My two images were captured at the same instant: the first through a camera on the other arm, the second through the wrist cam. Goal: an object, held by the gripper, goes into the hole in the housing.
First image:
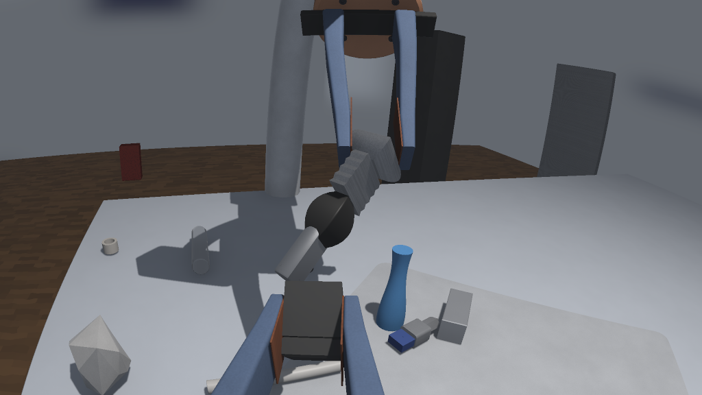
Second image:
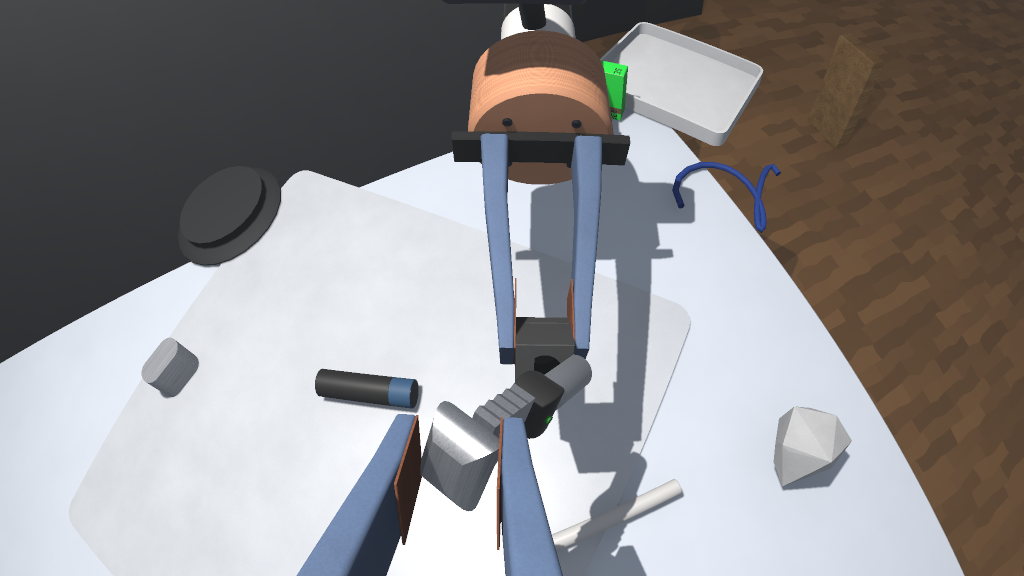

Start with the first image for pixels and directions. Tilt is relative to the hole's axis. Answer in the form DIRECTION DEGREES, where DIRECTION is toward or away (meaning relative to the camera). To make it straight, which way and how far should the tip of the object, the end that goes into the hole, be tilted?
toward 7

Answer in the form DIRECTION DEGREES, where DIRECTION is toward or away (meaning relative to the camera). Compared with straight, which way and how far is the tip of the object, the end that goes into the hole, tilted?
away 7

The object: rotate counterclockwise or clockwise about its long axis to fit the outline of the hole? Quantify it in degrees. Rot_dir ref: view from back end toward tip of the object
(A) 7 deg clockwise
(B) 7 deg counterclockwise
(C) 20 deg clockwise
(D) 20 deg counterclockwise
D

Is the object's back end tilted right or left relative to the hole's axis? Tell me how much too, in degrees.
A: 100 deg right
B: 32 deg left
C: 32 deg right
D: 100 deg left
C

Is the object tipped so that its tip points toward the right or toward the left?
Its tip points toward the left.
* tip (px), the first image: [286, 279]
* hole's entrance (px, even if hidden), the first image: [315, 287]
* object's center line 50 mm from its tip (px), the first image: [350, 190]
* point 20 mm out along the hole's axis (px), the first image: [317, 243]
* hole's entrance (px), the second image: [544, 371]
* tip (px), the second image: [576, 370]
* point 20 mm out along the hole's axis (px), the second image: [546, 396]
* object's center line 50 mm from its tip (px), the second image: [503, 425]
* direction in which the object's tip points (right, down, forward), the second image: [0.55, -0.22, 0.81]
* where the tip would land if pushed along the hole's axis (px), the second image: [576, 367]
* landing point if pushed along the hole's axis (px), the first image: [286, 286]
